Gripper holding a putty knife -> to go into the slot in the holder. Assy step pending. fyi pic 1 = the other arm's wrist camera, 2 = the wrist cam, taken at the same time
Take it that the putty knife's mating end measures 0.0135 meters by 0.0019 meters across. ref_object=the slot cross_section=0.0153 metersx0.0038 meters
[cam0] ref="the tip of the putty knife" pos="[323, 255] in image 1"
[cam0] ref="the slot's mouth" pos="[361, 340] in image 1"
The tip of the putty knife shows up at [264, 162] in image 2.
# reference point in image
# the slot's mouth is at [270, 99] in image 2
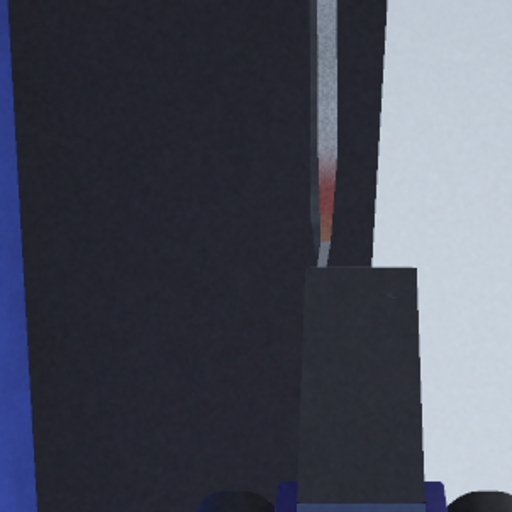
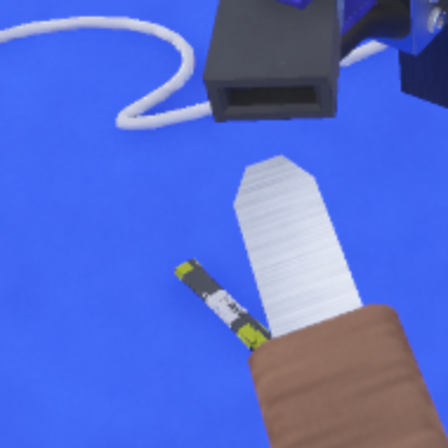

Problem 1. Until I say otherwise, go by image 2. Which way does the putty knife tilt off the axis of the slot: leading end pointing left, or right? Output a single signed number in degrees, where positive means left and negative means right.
17
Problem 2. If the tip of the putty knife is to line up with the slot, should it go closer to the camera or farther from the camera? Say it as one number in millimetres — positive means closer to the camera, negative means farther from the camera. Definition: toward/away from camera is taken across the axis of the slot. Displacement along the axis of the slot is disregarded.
4
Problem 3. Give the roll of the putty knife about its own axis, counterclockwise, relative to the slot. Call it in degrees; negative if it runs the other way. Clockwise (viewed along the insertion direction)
6
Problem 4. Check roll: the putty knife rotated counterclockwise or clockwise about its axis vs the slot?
counterclockwise
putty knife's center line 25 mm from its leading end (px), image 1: [322, 38]
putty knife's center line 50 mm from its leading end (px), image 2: [345, 403]
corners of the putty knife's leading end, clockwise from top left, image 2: [246, 166], [281, 154], [283, 158], [248, 170]
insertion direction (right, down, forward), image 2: [-0.03, -0.78, 0.63]
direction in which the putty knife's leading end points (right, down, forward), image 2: [-0.33, -0.74, 0.59]
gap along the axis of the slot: 11 mm
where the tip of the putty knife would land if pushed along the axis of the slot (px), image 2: [270, 117]
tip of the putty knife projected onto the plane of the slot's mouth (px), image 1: [321, 344]
